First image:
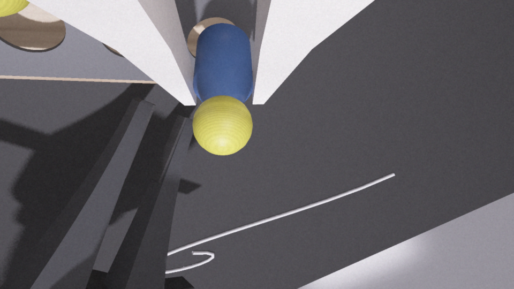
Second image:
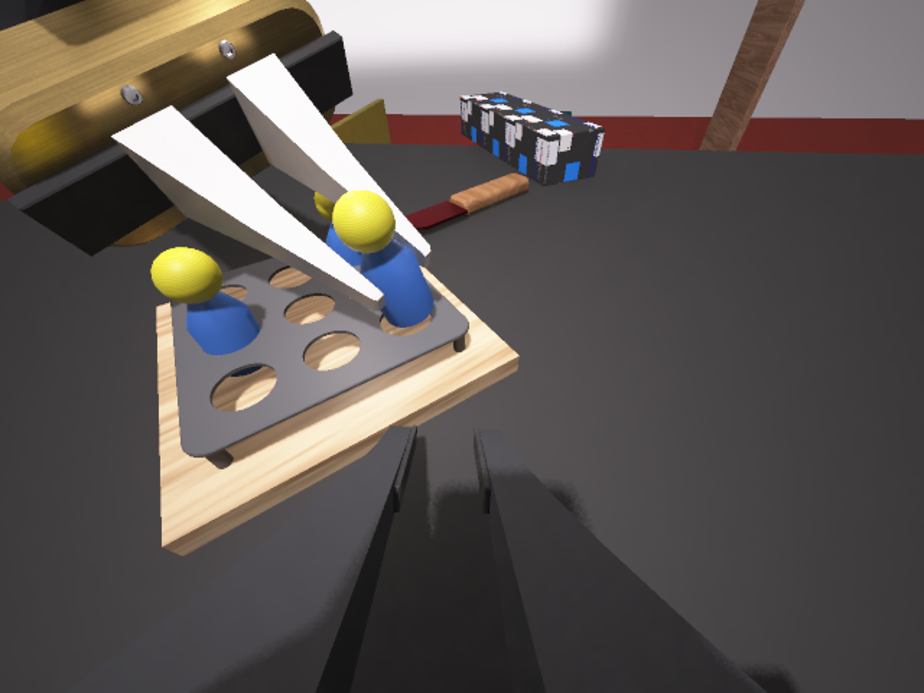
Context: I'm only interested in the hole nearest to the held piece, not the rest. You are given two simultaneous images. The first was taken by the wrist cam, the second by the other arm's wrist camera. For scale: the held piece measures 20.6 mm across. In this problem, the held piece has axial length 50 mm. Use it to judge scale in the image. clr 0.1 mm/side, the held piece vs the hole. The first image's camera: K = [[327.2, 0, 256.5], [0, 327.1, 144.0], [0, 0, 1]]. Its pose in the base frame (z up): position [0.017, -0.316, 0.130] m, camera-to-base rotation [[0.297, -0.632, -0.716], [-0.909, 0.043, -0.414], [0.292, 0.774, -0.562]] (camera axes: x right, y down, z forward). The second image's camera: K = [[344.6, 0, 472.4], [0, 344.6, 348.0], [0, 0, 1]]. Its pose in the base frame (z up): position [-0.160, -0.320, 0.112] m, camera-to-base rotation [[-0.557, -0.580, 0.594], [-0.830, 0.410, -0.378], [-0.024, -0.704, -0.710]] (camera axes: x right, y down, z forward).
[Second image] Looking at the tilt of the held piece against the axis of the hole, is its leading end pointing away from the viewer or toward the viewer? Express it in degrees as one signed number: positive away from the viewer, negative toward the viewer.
7

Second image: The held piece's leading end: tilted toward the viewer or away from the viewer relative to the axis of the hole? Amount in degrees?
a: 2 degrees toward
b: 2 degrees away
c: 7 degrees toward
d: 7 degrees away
d

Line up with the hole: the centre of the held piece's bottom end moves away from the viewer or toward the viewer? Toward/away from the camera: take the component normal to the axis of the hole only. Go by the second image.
Toward

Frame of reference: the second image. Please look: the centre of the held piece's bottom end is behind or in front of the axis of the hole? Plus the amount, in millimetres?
Behind, 2 mm

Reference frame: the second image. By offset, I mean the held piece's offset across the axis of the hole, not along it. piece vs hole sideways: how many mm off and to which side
3 mm, right

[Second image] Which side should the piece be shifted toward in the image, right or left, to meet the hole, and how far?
Left, 3 mm

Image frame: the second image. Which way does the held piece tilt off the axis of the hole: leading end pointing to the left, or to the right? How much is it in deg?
Right, 12 degrees
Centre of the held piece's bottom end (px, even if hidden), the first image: (223,46)
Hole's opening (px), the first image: (214,41)
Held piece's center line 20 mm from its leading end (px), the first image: (223,81)
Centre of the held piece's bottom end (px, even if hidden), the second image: (409,308)
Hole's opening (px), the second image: (405,318)
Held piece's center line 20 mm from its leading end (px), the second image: (390,271)
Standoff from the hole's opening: 4 mm
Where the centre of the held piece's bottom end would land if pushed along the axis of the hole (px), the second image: (411,314)
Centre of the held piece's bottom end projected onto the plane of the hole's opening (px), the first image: (221,40)

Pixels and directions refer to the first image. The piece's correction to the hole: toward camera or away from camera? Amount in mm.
Toward camera, 1 mm.
